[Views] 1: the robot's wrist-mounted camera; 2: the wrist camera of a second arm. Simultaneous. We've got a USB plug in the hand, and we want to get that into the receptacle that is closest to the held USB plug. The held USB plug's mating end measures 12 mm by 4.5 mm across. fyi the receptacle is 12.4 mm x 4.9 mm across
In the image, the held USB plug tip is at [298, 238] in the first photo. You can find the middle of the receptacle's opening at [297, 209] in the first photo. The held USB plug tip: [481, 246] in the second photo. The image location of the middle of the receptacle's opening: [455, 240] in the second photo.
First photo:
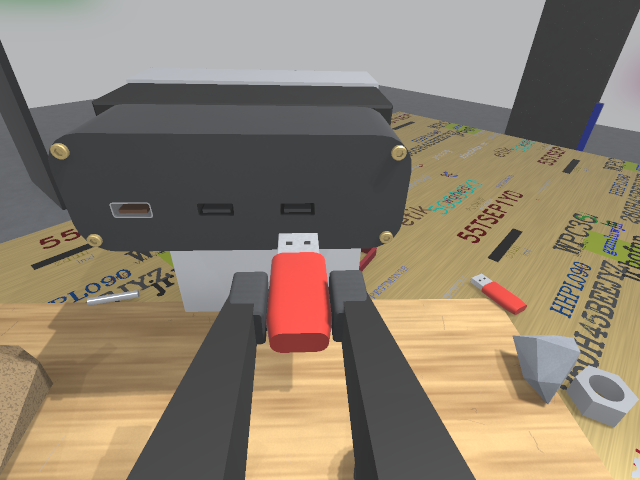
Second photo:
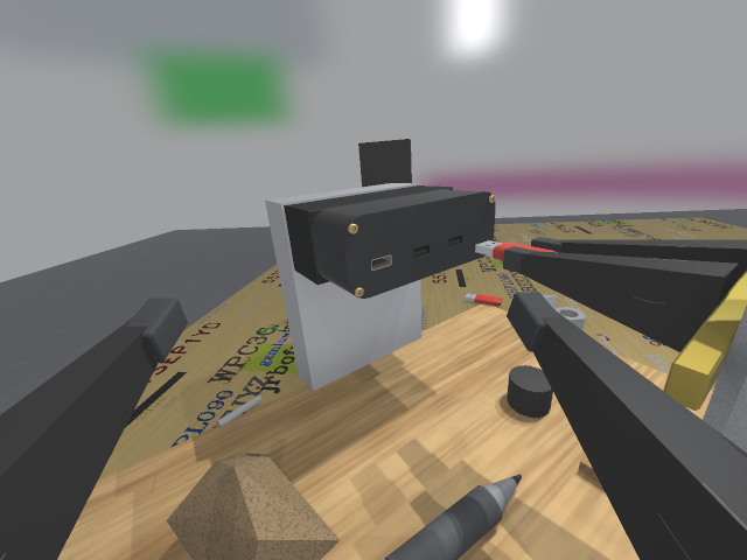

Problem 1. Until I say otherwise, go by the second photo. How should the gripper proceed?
It's lined up and straight, so push it straight in.
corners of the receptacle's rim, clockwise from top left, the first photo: [279, 203], [315, 203], [314, 215], [280, 215]
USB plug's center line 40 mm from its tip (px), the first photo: [299, 338]
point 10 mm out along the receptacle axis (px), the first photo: [297, 223]
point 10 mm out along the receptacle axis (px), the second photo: [468, 243]
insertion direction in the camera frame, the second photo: [-0.57, -0.25, 0.79]
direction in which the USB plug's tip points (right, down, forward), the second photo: [-0.57, -0.25, 0.79]
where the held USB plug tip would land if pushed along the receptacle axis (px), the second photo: [455, 240]
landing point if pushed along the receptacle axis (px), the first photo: [297, 209]

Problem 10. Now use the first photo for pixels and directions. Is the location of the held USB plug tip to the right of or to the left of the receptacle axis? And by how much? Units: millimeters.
right, 0.1 mm

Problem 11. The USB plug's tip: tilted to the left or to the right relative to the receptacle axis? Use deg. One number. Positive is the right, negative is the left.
0.0
